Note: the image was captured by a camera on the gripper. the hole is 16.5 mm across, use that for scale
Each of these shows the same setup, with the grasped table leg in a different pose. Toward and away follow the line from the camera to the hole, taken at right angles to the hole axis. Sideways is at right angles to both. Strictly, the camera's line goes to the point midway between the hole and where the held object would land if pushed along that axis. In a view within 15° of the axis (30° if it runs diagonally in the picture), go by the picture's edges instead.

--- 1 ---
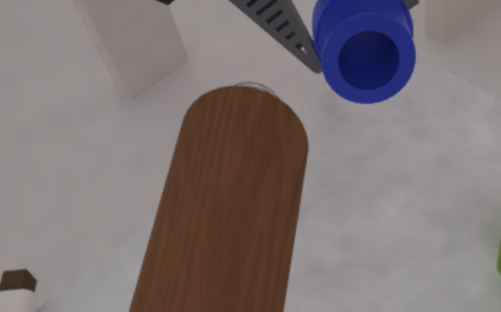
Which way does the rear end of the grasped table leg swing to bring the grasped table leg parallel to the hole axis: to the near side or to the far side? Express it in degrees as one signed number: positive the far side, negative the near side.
0

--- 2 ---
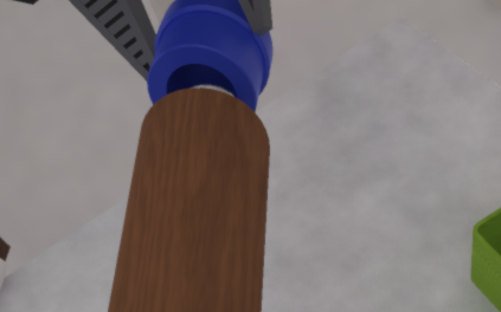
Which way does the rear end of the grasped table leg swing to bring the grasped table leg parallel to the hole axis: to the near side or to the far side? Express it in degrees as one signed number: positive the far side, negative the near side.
6

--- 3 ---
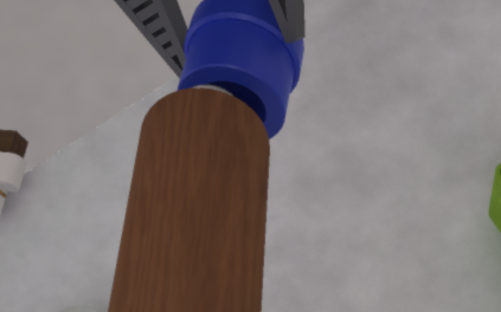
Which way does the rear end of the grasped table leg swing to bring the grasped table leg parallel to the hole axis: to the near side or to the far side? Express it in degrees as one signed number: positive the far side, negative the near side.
17

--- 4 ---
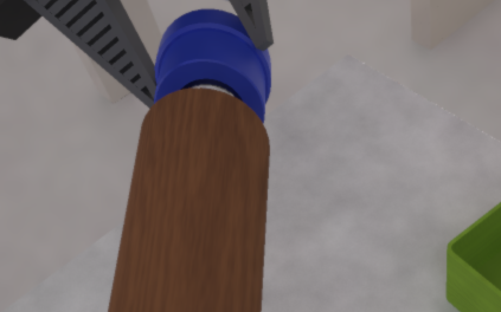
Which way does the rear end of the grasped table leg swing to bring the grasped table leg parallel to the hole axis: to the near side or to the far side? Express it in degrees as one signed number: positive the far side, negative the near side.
0
